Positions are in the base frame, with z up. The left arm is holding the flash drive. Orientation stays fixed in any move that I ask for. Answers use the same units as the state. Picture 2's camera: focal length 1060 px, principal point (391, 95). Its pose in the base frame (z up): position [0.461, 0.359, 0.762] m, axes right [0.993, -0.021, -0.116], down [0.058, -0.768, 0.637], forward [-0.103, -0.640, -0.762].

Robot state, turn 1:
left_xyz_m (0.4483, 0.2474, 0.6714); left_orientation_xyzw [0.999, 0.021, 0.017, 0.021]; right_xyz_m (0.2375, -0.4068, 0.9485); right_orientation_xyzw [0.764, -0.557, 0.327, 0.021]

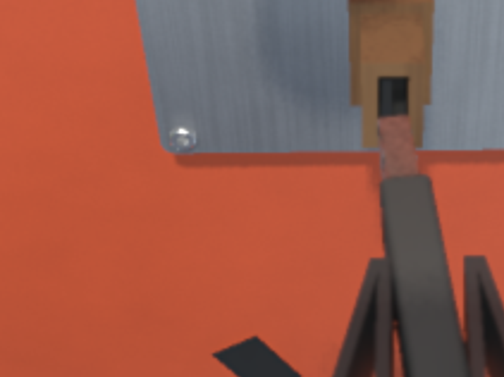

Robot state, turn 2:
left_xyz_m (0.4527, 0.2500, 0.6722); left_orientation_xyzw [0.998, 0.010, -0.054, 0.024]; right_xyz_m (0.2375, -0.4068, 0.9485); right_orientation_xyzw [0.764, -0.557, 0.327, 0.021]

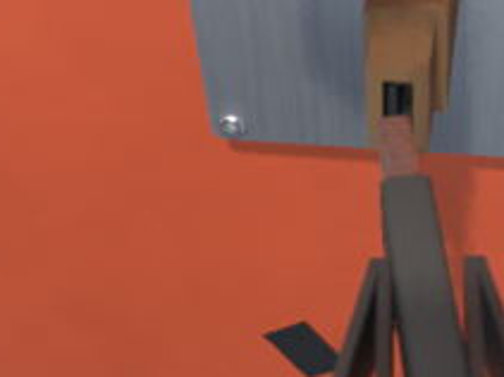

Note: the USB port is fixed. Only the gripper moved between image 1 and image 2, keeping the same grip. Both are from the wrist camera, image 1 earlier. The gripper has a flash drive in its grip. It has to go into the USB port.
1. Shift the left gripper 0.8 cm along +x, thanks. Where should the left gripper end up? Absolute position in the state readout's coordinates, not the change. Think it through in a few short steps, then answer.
Now at (0.4527, 0.2500, 0.6722)
Move by (0.0080, 0.0000, 0.0000)
x: 0.4527 + 0.0080 = 0.4607
y: 0.2500 + 0.0000 = 0.2500
z: 0.6722 + 0.0000 = 0.6722
=> (0.4607, 0.2500, 0.6722)
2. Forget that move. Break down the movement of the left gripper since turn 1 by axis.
(0.0044, 0.0026, 0.0008)
